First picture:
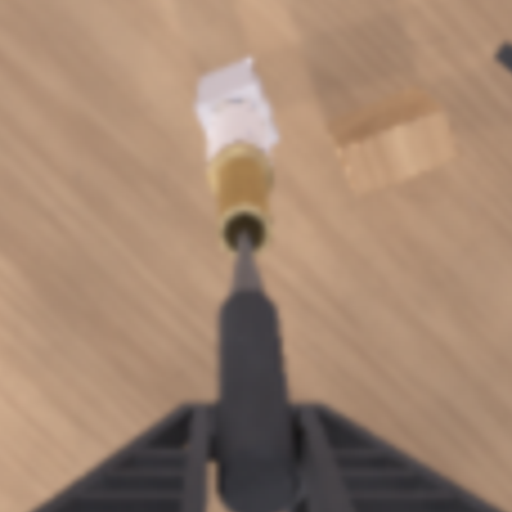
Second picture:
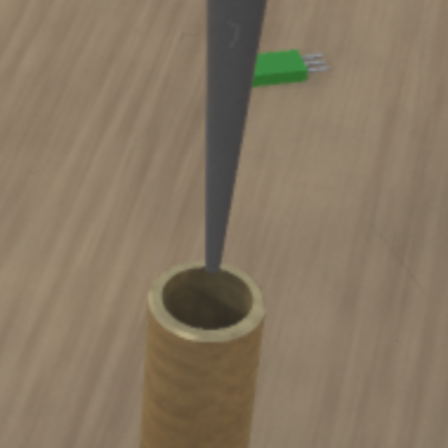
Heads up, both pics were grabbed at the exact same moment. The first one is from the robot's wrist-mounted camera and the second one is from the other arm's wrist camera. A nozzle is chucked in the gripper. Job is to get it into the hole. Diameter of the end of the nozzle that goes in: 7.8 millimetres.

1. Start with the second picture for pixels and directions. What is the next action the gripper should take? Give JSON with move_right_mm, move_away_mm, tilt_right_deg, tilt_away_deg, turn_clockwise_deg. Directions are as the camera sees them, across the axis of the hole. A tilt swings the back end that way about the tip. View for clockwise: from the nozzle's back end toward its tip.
{"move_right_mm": -0.2, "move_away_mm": -0.5, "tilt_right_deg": 0, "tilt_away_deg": 0, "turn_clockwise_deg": 0}
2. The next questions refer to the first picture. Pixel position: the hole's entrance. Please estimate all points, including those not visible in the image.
(245, 233)
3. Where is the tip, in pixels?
(243, 235)
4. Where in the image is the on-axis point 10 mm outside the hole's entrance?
(245, 245)
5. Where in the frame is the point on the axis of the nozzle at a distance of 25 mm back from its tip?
(245, 269)
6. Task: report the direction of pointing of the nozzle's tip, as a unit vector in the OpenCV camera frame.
[0.02, -0.25, 0.97]
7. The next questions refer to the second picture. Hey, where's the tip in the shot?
(212, 267)
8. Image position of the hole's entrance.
(207, 297)
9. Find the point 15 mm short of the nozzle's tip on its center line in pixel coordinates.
(223, 146)
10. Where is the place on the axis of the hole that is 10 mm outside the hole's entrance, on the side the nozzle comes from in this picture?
(214, 221)
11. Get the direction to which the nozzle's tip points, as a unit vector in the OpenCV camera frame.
[-0.09, 0.73, 0.68]
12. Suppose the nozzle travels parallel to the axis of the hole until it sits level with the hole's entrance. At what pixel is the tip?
(209, 294)
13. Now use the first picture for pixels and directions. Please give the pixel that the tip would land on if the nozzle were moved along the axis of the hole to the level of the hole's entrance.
(243, 230)
